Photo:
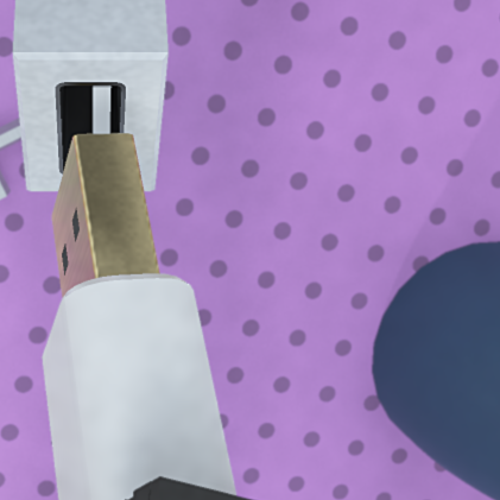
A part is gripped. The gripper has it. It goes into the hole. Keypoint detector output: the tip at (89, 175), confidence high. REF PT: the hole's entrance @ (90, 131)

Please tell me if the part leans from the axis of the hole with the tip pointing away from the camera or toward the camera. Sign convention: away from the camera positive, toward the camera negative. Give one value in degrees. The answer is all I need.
-2
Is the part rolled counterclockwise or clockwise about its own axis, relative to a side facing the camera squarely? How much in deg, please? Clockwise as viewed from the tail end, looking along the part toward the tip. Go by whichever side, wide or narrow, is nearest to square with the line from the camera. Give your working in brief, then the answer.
Across its tip, its midline runs from (61, 176) to (118, 175)
Square to the camera, that would run from (60, 180) to (118, 171)
So it's rolled about 14° clockwise
Answer: 14° clockwise
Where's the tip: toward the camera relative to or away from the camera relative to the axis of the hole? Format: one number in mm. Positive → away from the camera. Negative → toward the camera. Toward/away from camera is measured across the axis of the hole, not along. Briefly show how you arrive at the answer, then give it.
Tip at (89, 175), hole at (90, 131)
Gap along the axis ≈ 5.4 mm
Pushed straight in, it lands at (89, 119)
Its miss has a component of 12.6 px toward the camera
Scale that way ≈ 7.27 px/mm
Offset = 12.6 / 7.27 = 1.7 mm
Answer: -1.7
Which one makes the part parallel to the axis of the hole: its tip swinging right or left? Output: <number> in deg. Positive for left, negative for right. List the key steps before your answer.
Tip at (89, 175)
20 mm back along its center line: (130, 432)
If it were straight, that would be at (90, 432)
The difference has a component of 41.0 px right
At about 15.21 px/mm, that's 41.0 / 15.21 = 2.7 mm
Its tail end leans asin(2.7 / 20) = 8° that way, so its tip points left
Answer: -8
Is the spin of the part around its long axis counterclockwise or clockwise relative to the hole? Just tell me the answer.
clockwise
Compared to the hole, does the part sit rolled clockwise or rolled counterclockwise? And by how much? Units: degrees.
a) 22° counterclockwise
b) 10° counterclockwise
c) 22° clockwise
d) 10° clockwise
d
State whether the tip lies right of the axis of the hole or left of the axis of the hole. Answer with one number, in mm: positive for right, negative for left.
-0.1
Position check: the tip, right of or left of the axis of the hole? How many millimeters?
0.1 mm left
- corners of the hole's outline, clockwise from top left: (59, 85), (121, 84), (118, 172), (63, 172)
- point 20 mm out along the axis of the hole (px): (91, 364)
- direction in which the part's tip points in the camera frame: [-0.14, -0.83, 0.54]
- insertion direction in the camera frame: [0.00, -0.82, 0.57]
